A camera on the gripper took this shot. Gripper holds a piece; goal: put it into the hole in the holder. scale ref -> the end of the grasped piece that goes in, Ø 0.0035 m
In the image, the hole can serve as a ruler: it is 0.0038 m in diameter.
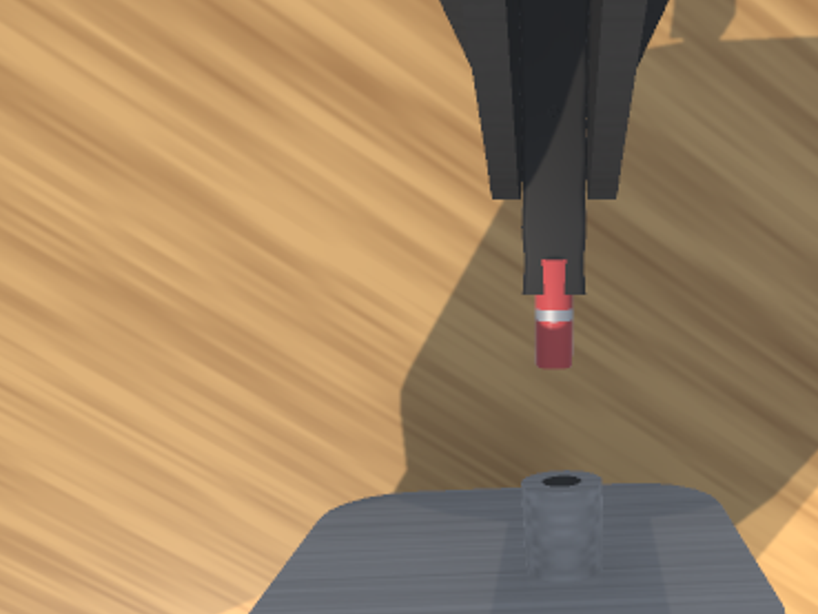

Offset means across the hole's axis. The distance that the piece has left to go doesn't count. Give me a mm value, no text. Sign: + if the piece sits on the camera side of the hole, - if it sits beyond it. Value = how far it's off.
-7

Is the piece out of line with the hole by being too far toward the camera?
No

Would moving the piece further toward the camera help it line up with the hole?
Yes

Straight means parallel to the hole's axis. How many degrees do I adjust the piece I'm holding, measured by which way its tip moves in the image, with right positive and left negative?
2°

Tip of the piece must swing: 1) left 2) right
2

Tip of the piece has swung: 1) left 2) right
1
